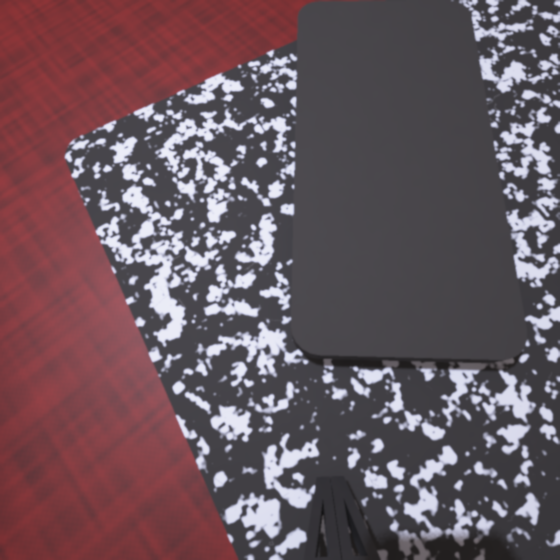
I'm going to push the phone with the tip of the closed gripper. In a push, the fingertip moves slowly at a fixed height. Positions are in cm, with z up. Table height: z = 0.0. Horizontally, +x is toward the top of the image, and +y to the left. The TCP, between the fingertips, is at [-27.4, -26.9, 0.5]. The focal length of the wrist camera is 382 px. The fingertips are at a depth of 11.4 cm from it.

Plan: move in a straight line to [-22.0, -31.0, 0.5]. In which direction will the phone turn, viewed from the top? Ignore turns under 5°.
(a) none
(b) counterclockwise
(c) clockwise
b
